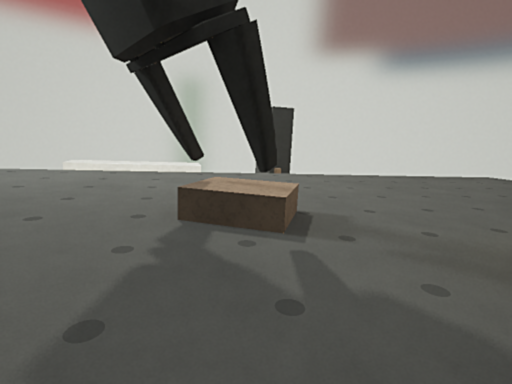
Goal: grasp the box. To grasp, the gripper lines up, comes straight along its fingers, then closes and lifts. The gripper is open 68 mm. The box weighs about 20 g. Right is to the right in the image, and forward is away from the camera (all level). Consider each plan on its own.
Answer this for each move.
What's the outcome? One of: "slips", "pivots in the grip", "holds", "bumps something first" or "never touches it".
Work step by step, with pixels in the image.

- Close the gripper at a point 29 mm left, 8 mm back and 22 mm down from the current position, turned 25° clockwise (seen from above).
Open fingertips: (178, 187) and (178, 210)
Their height above the table: 14 mm
Way in: clear.
The fingers overlap it by 6 mm from their tips.
They meet a corner or a slope.
That's too steep for friction to hold.
Answer: slips

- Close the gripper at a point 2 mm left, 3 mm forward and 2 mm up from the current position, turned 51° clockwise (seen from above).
Open fingertips: (206, 162) and (238, 156)
Their height above the table: 38 mm
Way in: clear.
Between the pads: nothing. They close 17 mm short of it.
Answer: never touches it

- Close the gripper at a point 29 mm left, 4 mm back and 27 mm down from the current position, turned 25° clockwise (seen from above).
Open fingertips: (179, 193) and (180, 217)
Their height above the table: 9 mm
Way in: clear.
The fingers overlap it by 10 mm from their tips.
They meet a corner or a slope.
That's too steep for friction to hold.
Answer: slips

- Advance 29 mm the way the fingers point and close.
Open fingertips: (217, 191) and (280, 210)
Their height above the table: 11 mm
Way in: a finger hits the box at (271, 196).
Answer: bumps something first

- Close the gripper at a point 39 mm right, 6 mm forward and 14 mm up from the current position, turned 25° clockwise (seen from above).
Open fingertips: (272, 141) and (313, 143)
Their height above the table: 50 mm
Way in: clear.
Between the pads: nothing. They close 31 mm short of it.
Answer: never touches it

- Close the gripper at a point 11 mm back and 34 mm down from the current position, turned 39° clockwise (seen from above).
Open fingertips: (228, 206) and (218, 237)
Their height above the table: 2 mm
Way in: a finger hits the box at (209, 180).
Answer: bumps something first

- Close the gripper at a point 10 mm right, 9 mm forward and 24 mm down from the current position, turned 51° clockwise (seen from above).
Open fingertips: (229, 209) and (253, 190)
Their height above the table: 12 mm
Way in: clear.
The fingers overlap it by 13 mm from their tips.
Width at the pads: 58 mm
Once gripped, the pads press on it about 5° from head-on.
Weight: about 20 g
Center of mass: (243, 200)
The pads can hold that.
Answer: holds

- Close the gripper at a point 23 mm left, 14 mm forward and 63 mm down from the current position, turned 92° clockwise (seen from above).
Open fingertips: (146, 257) and (234, 239)
Their height above the table: -27 mm
Way in: a finger hits the table at (131, 211).
Answer: bumps something first
